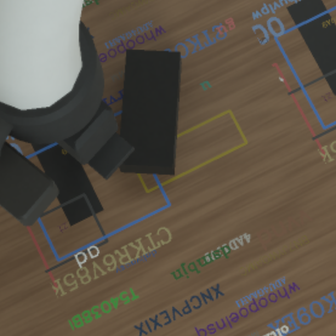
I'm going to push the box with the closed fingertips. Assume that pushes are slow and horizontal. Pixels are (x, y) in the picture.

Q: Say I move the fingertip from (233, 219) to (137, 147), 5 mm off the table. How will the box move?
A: It slides, and turns clockwise by about 40° (seen from above).
